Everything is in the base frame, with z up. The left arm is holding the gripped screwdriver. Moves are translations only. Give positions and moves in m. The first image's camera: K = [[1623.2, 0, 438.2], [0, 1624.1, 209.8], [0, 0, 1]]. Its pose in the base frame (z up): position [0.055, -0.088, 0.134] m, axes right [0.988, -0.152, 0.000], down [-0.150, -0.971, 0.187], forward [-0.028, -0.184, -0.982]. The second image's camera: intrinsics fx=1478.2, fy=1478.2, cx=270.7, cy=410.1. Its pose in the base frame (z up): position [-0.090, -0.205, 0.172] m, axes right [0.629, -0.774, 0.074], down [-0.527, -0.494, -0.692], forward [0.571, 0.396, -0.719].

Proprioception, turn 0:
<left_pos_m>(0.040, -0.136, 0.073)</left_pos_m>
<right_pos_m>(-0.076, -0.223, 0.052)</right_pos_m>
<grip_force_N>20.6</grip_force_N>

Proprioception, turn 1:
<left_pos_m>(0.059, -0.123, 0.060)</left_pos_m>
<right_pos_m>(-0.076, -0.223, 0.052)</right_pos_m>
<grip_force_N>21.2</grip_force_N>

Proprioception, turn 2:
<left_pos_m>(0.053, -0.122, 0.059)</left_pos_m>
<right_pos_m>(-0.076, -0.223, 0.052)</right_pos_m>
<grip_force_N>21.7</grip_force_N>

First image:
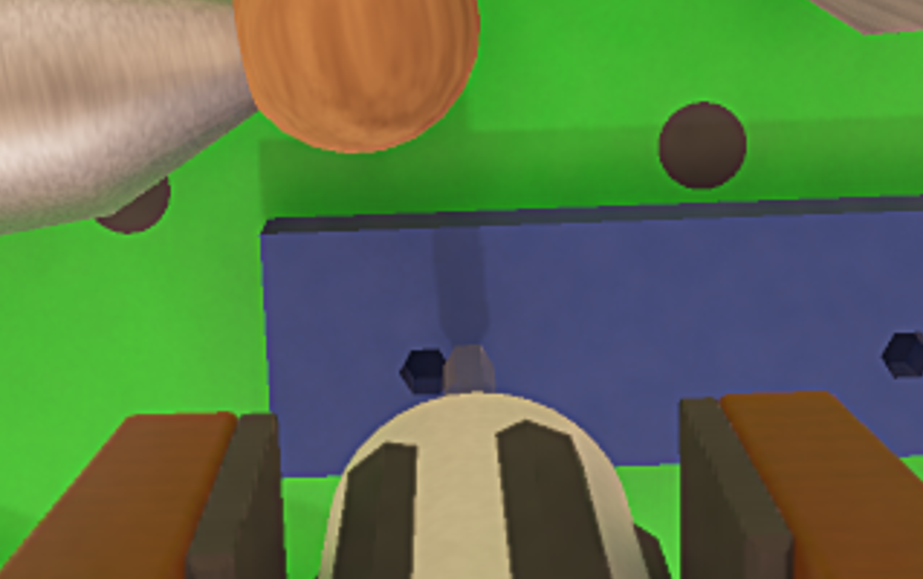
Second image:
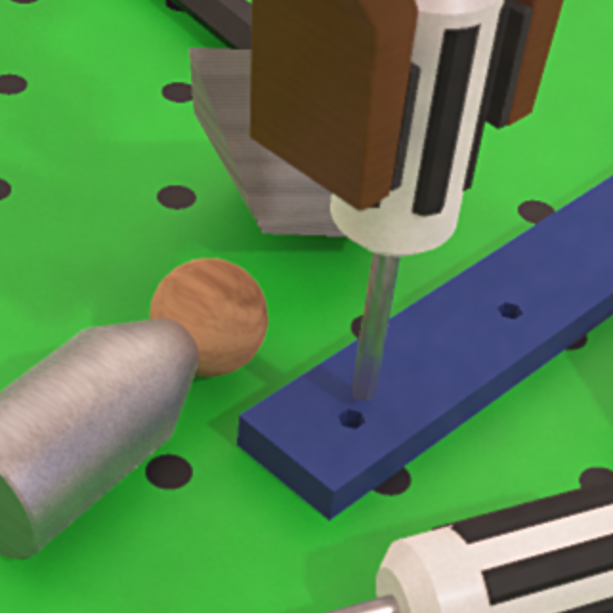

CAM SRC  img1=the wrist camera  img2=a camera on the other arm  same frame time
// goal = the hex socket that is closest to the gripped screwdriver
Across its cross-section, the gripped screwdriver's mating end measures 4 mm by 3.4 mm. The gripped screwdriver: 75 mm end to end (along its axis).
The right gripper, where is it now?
(-0.076, -0.223, 0.052)

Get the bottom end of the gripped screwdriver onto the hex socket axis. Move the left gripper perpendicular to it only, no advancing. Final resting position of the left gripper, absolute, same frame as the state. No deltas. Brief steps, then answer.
Now at (0.053, -0.122, 0.059)
Move by (-0.004, -0.001, 0.000)
x: 0.053 - 0.004 = 0.049
y: -0.122 - 0.001 = -0.123
z: 0.059 + 0.000 = 0.059
So: (0.049, -0.123, 0.059)

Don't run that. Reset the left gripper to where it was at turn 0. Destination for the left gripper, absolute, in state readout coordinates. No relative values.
(0.040, -0.136, 0.073)
